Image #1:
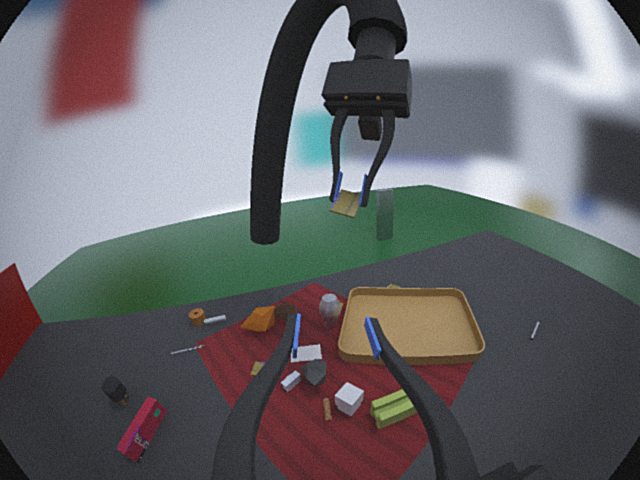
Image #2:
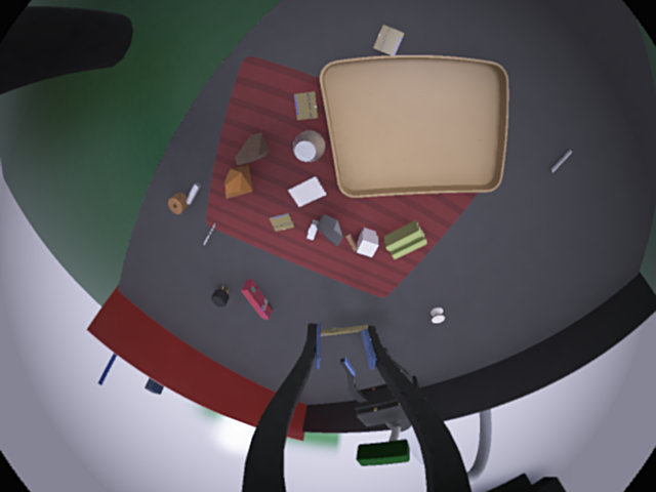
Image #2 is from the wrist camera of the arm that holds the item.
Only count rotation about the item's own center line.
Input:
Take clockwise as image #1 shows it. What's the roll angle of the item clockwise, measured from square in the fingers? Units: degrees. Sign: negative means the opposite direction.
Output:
9

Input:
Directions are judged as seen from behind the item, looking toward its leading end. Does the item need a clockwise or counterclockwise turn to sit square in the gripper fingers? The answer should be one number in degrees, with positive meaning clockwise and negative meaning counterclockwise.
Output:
9

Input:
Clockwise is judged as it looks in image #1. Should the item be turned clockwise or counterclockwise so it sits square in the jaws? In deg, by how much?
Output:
9° counterclockwise

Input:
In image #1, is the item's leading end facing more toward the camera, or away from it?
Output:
toward

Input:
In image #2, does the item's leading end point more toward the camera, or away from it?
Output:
away

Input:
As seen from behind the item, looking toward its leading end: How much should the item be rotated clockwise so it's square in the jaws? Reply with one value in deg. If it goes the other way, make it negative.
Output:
9
